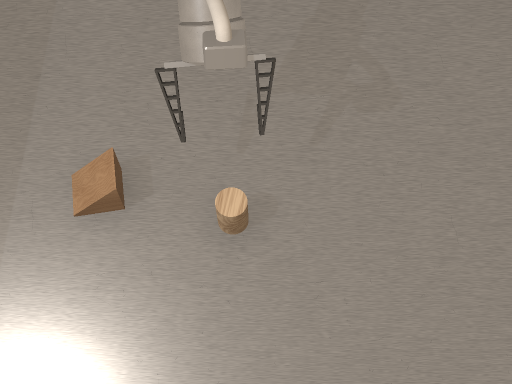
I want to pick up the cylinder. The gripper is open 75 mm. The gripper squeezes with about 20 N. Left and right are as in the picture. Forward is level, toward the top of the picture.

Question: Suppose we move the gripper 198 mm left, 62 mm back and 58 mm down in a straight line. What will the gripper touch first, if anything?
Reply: The wedge
